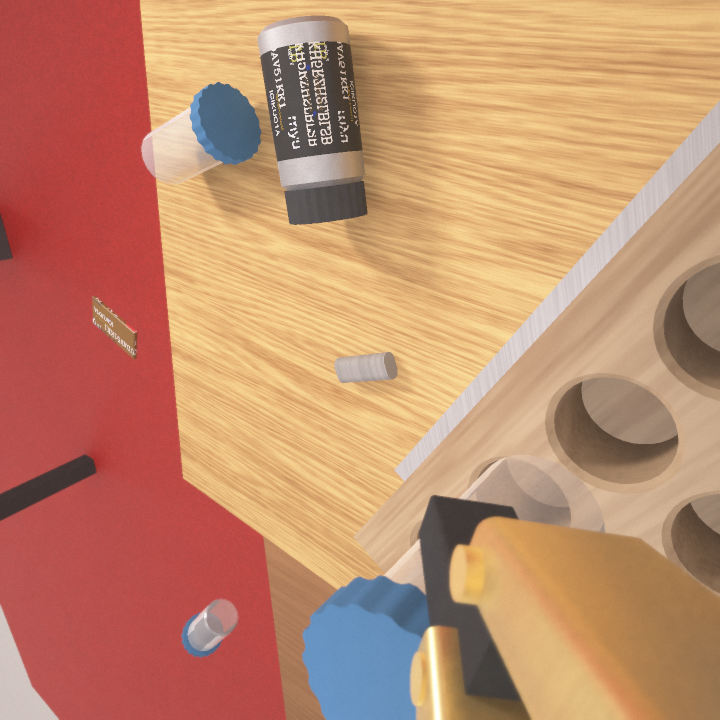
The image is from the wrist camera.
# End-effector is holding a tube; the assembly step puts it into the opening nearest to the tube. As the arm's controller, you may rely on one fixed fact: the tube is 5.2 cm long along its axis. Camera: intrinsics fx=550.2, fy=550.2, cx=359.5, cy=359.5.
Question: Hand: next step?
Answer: Swing the tube's tail end 3° away from the camera, pivoting on its leading end. Move the tube 3 mm right and 5 mm toward the camera. Then push it straight in.
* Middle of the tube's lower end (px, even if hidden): (539,511)
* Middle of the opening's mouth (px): (610,434)
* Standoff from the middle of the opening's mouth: 30 mm
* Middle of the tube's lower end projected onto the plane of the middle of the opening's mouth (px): (586,443)
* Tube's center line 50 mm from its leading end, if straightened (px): (396,713)
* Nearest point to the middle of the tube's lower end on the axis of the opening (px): (565,503)
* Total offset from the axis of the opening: 6 mm
